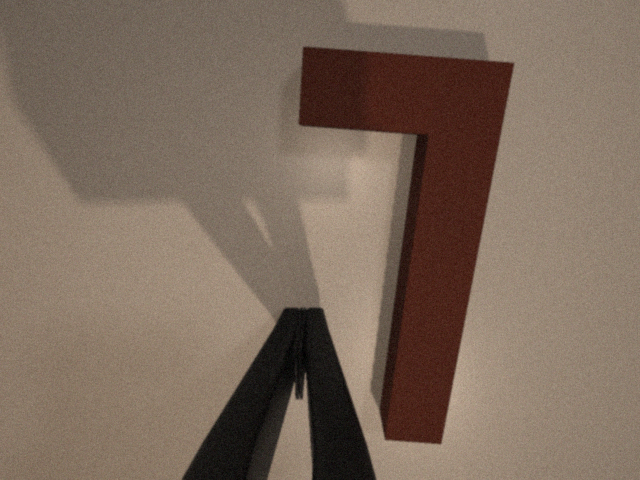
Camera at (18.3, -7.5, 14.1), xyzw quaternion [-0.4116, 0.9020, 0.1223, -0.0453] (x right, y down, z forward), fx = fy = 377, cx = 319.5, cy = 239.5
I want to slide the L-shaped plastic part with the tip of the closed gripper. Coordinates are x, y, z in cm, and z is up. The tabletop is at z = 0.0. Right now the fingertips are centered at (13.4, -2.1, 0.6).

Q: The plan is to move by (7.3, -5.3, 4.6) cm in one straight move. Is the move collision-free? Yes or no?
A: Yes

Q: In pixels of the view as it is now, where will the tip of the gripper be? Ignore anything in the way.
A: (248, 54)

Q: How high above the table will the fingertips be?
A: 5.2 cm
